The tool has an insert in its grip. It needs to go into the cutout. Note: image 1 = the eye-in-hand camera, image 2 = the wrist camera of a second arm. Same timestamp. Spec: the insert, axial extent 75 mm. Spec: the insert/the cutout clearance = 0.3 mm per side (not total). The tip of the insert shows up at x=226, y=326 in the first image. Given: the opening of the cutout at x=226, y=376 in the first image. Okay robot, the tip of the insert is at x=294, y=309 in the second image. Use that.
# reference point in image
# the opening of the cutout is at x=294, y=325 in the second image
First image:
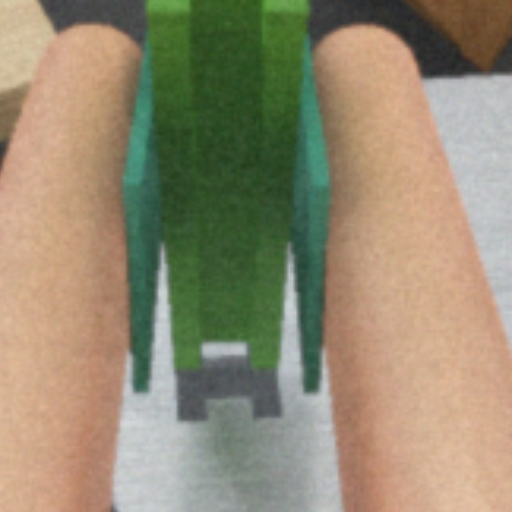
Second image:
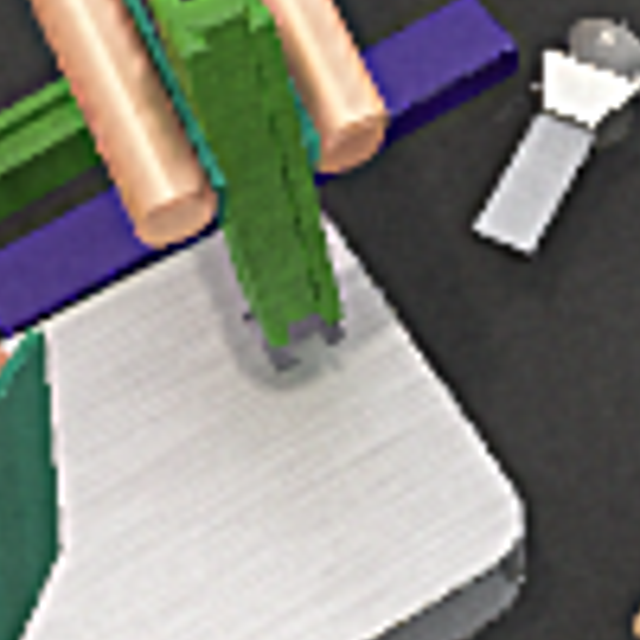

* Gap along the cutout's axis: 9.6 mm
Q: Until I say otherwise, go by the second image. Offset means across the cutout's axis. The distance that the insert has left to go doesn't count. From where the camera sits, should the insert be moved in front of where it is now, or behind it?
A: behind
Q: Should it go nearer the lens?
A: No
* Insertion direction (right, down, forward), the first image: [-0.02, 0.78, 0.63]
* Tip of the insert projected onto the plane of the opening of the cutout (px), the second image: x=300, y=334
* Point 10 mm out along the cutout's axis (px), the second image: x=288, y=299
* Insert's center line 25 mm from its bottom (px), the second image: x=270, y=222
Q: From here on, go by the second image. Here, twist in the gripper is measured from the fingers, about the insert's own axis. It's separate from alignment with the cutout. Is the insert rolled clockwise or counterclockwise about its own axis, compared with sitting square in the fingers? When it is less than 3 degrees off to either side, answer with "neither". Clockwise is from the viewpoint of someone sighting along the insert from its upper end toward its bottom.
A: neither
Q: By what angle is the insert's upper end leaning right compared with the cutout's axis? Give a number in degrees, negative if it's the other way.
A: -1
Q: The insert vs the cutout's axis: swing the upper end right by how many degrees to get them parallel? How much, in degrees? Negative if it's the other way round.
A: 1
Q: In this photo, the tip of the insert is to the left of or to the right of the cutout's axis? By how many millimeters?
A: 0.6 mm right
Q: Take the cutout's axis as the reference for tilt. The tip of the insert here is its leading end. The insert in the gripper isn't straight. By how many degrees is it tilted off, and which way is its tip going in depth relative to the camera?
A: 8°, tip toward the camera
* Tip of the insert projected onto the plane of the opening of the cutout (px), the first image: x=226, y=364
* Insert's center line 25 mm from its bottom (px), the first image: x=226, y=232
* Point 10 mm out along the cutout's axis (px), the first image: x=227, y=337
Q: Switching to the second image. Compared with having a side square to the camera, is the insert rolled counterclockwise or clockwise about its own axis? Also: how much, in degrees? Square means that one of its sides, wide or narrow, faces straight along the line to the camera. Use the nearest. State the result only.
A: 11 degrees counterclockwise
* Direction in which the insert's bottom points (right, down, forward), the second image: [0.08, 0.61, 0.79]
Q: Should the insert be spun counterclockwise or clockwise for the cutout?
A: Counterclockwise
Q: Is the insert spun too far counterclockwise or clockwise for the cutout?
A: Clockwise
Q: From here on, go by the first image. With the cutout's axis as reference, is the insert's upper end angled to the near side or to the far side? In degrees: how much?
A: 8 degrees to the near side
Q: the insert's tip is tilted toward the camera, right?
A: no
